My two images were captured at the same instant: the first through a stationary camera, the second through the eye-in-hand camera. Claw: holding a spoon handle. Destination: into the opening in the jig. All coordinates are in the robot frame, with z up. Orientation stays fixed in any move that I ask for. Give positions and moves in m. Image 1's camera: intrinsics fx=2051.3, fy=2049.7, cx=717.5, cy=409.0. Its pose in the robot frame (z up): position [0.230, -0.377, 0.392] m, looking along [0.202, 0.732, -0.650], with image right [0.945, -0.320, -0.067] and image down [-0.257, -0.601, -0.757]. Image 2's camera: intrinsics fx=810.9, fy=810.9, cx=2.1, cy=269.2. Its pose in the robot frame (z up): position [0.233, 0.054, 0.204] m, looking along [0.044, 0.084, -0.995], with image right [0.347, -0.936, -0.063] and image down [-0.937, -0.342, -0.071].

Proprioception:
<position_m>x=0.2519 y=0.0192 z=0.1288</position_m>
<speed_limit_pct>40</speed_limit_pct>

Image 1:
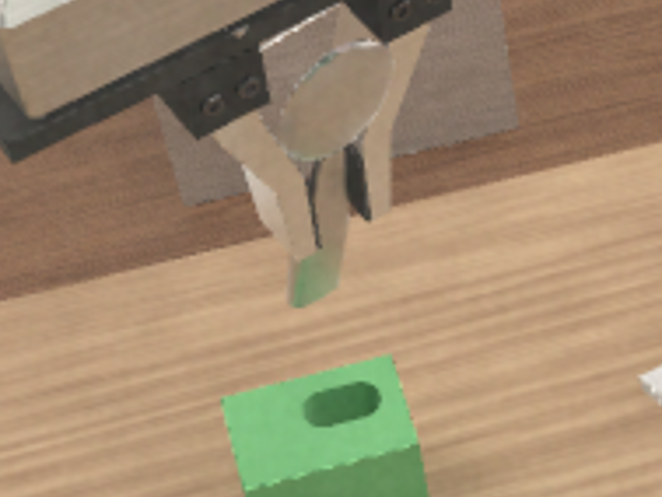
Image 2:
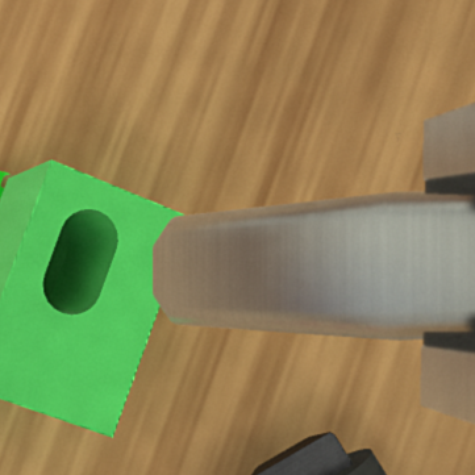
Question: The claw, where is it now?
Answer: x=0.2519 y=0.0192 z=0.1288

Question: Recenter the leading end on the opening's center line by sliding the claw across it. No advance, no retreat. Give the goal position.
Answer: x=0.2531 y=0.0178 z=0.1284
